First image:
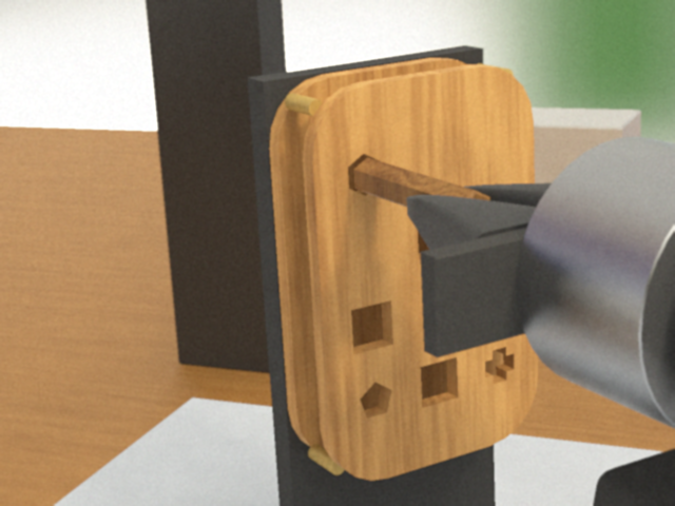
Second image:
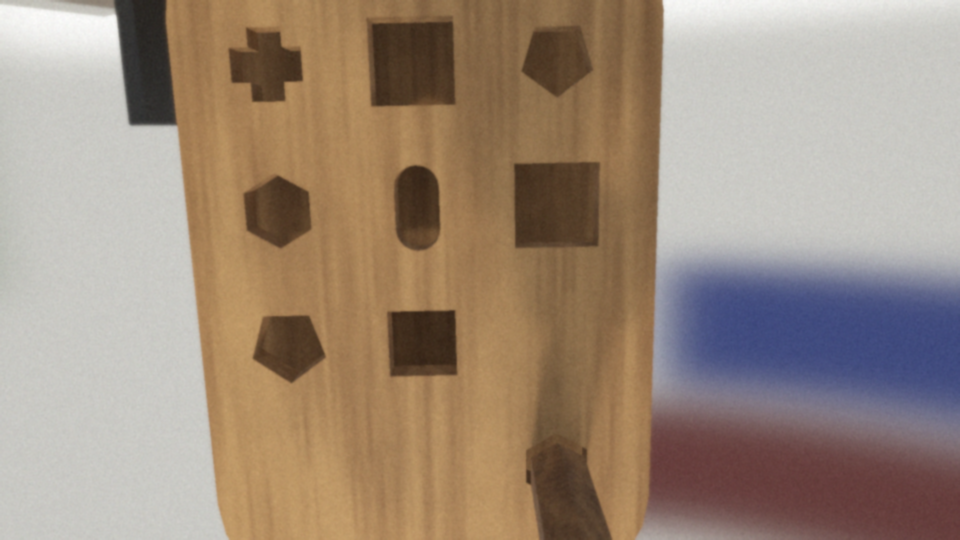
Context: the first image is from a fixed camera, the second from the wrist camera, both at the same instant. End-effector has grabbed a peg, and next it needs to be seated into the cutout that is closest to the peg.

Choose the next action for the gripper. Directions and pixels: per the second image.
It's lined up and straight, so slide it straight in.
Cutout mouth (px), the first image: [364, 174]
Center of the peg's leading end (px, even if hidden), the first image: [367, 175]
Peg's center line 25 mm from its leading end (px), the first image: [415, 191]
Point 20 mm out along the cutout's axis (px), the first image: [402, 187]
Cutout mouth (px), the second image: [556, 465]
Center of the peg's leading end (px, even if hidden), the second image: [557, 469]
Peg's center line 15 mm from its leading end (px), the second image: [568, 515]
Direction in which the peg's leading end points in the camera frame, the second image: [0.00, -0.20, 0.98]
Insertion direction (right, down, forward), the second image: [0.00, -0.20, 0.98]
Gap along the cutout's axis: 1 mm
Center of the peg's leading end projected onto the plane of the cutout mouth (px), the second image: [556, 465]
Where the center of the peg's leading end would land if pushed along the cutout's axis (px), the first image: [364, 174]
